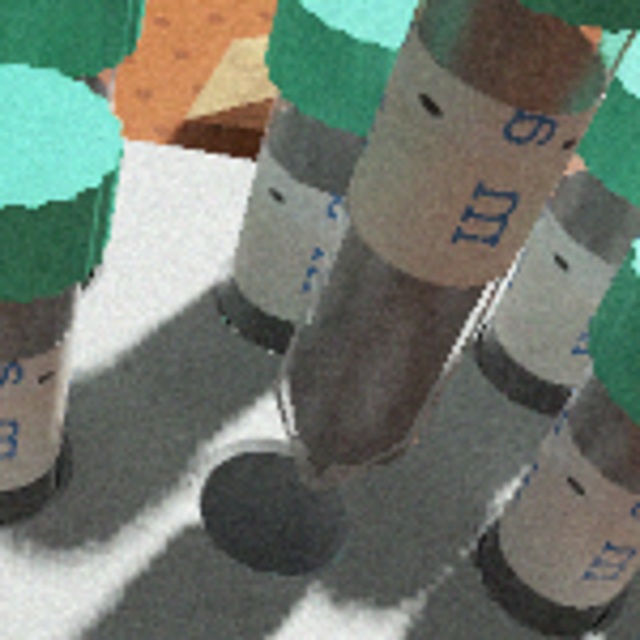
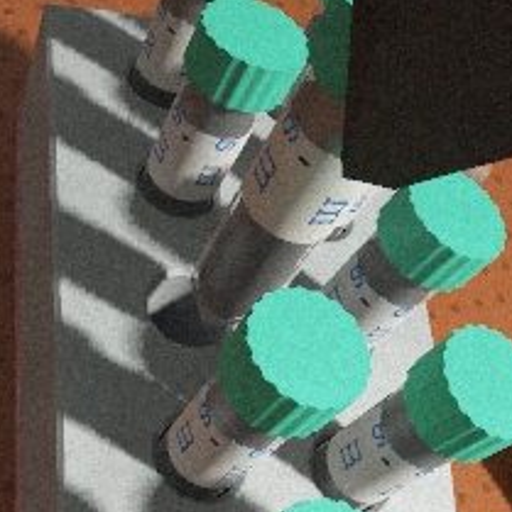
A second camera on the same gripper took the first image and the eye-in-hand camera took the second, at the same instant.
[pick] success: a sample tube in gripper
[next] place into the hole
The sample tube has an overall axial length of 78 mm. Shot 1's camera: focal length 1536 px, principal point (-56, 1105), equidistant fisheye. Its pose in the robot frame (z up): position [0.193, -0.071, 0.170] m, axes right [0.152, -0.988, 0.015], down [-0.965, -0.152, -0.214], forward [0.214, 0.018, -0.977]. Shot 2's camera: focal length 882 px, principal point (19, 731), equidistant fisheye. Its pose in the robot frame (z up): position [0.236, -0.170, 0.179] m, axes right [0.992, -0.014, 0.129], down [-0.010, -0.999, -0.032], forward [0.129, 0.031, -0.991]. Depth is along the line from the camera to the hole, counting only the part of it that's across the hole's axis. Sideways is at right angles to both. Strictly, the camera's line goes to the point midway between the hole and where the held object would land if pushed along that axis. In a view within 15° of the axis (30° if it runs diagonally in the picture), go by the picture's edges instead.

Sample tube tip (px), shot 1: (315, 476)
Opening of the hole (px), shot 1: (276, 505)
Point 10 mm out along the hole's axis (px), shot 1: (297, 447)
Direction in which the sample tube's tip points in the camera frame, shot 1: [-0.04, 0.17, 0.98]
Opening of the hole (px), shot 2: (190, 308)
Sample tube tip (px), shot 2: (210, 318)
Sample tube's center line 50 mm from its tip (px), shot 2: (321, 155)
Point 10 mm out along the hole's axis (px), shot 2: (208, 281)
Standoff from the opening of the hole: 2.8 mm
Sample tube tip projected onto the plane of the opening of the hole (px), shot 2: (205, 325)
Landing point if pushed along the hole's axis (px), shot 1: (309, 492)
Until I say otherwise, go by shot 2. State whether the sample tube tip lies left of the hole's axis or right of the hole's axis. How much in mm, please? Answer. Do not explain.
Right, 3.9 mm
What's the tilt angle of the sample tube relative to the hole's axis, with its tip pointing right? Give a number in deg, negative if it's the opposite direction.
0.9
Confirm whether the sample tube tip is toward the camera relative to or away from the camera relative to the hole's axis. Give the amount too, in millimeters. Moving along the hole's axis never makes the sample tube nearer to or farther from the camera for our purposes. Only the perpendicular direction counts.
Toward, 1.4 mm
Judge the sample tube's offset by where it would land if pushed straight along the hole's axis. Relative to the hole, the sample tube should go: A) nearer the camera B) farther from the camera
B
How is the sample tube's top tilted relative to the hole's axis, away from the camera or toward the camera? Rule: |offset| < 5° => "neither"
neither
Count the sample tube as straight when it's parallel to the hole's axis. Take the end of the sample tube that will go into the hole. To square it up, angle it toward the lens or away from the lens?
Toward the lens
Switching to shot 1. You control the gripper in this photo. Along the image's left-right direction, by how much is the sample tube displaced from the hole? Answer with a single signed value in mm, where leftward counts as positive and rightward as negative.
-2.6 mm
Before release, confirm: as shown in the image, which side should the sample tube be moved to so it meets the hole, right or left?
Left
